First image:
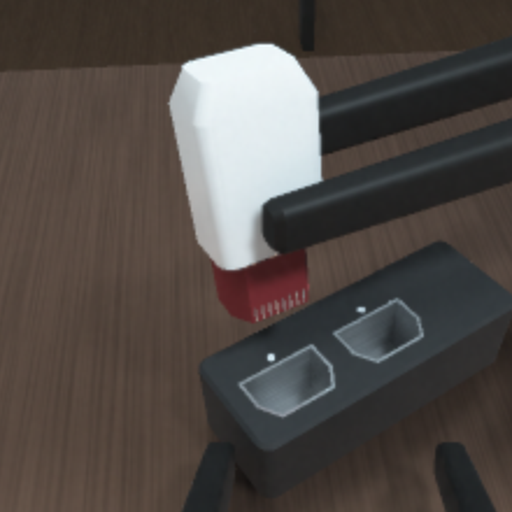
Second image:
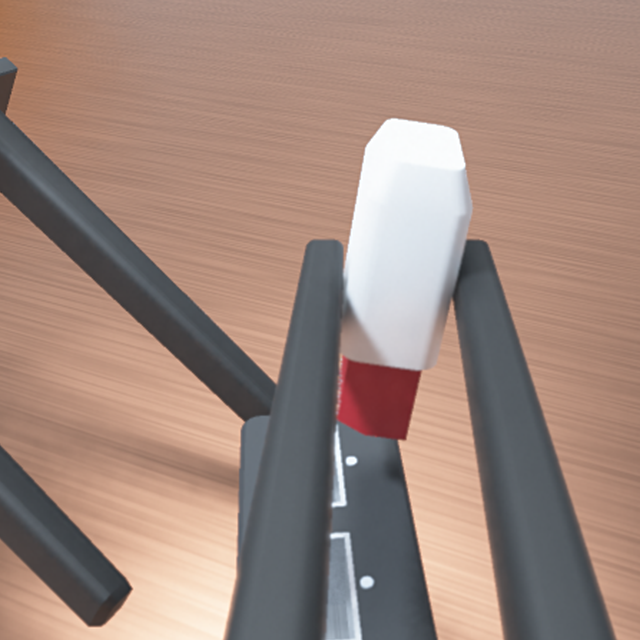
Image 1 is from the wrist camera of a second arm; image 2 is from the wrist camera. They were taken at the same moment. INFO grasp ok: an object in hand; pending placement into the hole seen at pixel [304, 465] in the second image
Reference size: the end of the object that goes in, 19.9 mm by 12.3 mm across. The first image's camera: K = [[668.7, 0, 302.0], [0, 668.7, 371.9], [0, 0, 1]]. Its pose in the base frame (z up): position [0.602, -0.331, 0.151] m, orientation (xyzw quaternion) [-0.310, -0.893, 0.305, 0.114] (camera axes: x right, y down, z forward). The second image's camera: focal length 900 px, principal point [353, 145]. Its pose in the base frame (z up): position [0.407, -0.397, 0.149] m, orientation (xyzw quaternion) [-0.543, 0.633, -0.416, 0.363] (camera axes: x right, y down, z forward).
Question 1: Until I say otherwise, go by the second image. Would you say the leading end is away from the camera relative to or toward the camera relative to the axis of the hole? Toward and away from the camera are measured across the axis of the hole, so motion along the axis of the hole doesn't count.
Toward
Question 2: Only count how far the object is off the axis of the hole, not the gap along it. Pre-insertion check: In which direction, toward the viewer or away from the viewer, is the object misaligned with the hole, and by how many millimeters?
Toward the viewer, 1.4 mm
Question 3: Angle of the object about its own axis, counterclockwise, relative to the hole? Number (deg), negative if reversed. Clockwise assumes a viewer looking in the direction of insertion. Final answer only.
-6
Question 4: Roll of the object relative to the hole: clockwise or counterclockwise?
Clockwise
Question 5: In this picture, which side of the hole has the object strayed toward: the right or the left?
It has strayed toward the right.
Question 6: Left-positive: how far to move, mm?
12.8 mm
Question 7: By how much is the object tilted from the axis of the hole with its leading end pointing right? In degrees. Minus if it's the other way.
-9
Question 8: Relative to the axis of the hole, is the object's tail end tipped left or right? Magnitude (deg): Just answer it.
Right, 9°
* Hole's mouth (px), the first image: [292, 382]
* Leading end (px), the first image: [268, 299]
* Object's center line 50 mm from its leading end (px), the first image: [240, 76]
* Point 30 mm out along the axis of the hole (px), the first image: [292, 293]
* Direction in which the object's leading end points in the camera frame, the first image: [0.07, 0.72, 0.69]
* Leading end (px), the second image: [371, 400]
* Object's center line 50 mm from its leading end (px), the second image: [420, 156]
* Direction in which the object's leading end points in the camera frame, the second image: [-0.16, 0.91, 0.39]
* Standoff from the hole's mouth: 16.4 mm
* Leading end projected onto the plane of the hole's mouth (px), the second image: [371, 469]
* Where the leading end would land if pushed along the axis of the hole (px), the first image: [270, 345]
